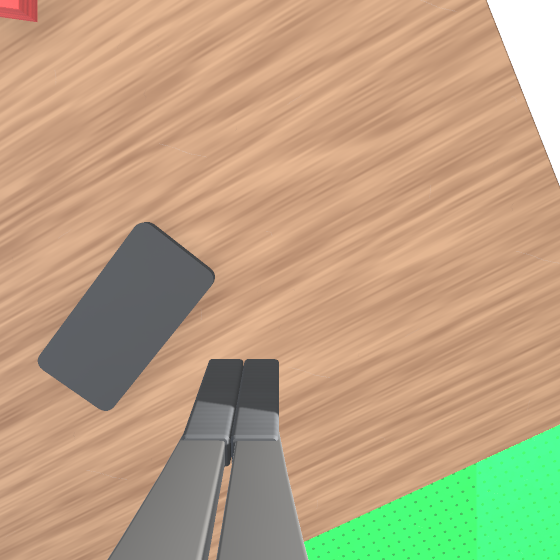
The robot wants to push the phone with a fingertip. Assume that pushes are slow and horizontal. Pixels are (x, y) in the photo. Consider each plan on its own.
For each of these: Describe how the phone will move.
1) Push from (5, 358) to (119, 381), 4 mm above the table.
It slides, and turns counterclockwise by about 30° (seen from above).
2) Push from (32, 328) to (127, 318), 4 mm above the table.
It slides, and turns counterclockwise by about 15° (seen from above).
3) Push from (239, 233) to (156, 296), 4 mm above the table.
It slides along with almost no turn.
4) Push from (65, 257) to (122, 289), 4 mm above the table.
It slides, and turns clockwise by about 20° (seen from above).
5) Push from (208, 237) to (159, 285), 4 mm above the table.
It slides along with almost no turn.
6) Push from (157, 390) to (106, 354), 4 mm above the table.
It slides, and turns clockwise by about 25° (seen from above).
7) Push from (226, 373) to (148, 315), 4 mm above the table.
It slides, and turns counterclockwise by about 15° (seen from above).
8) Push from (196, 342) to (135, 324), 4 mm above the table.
It slides along with almost no turn.
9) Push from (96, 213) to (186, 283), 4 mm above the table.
It slides, and turns clockwise by about 35° (seen from above).
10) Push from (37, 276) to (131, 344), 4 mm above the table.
It slides, and turns counterclockwise by about 30° (seen from above).
